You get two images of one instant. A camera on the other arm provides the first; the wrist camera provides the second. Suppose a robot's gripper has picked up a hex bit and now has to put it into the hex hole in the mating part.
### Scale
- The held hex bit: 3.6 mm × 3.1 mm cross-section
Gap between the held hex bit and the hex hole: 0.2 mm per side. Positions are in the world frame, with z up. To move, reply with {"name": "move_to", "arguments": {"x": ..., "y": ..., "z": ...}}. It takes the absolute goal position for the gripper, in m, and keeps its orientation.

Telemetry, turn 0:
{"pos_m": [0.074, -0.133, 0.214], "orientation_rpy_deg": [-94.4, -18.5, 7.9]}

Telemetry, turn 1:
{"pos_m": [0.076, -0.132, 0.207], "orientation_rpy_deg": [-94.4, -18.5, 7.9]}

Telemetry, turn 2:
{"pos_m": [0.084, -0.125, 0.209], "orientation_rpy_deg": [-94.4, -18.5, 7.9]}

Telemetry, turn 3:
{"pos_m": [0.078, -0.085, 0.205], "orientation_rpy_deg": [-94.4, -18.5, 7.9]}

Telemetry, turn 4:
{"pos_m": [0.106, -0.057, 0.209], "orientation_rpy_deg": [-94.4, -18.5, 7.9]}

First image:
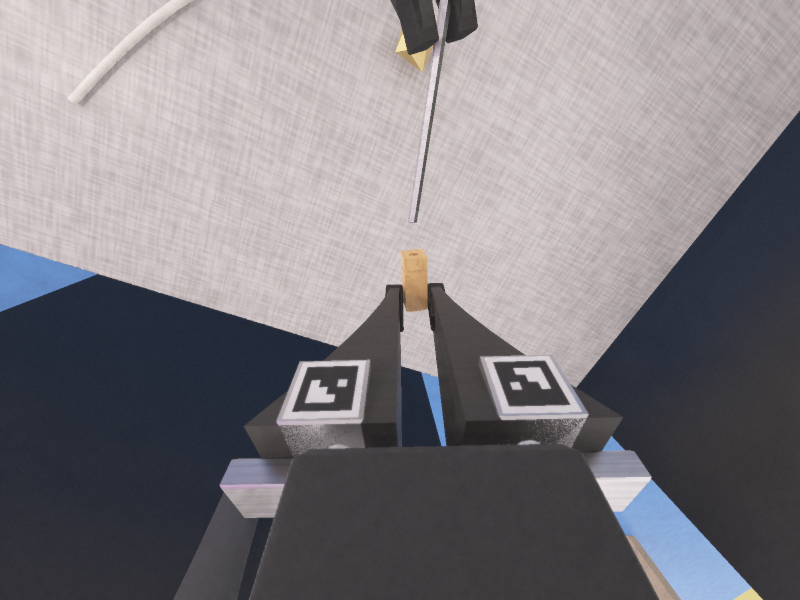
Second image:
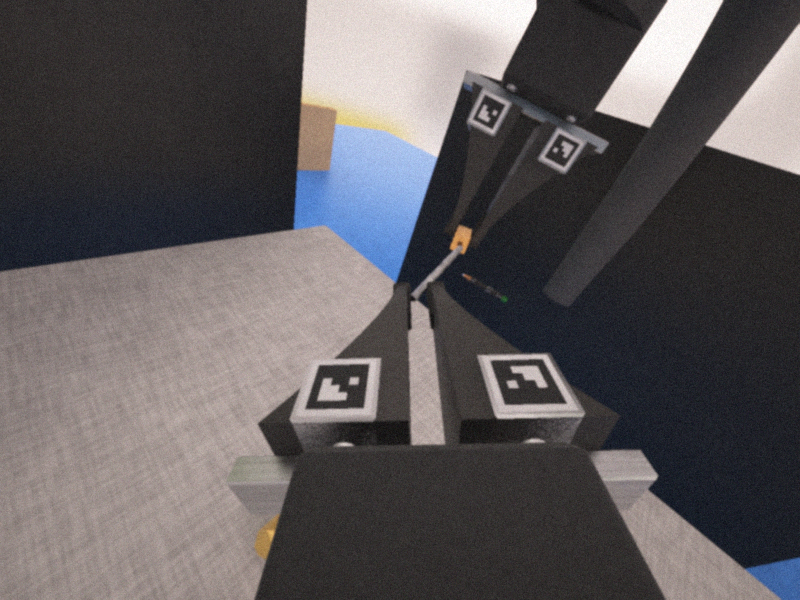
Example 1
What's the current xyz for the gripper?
[0.106, -0.057, 0.209]
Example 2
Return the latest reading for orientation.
[-94.4, -18.5, 7.9]
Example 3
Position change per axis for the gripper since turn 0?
[0.032, 0.076, -0.005]
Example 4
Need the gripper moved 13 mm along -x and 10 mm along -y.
{"name": "move_to", "arguments": {"x": 0.093, "y": -0.067, "z": 0.209}}
